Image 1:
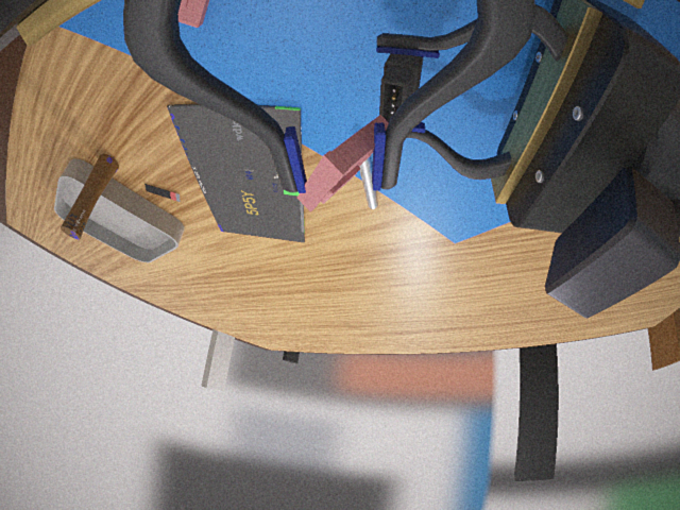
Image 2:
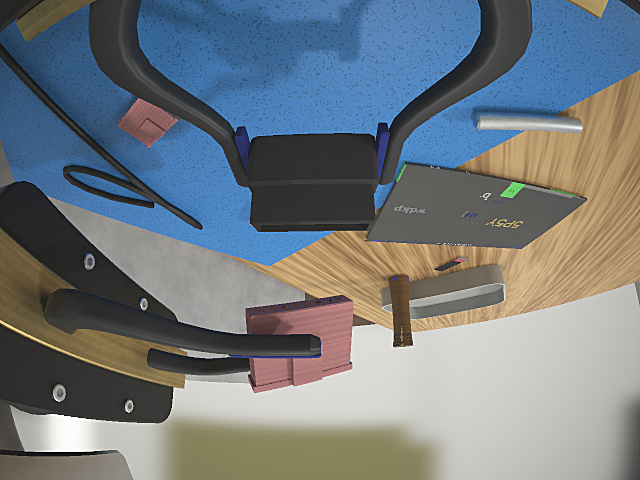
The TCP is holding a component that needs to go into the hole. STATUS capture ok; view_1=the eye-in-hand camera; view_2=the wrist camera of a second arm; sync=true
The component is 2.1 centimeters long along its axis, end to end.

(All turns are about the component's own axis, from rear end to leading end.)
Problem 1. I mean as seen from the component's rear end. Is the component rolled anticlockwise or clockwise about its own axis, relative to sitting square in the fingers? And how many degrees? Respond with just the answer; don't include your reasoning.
clockwise, 30°
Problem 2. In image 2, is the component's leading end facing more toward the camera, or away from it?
toward
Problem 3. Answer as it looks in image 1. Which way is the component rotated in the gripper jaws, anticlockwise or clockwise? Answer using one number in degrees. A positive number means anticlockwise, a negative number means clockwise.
-30
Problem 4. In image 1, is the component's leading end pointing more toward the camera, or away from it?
away
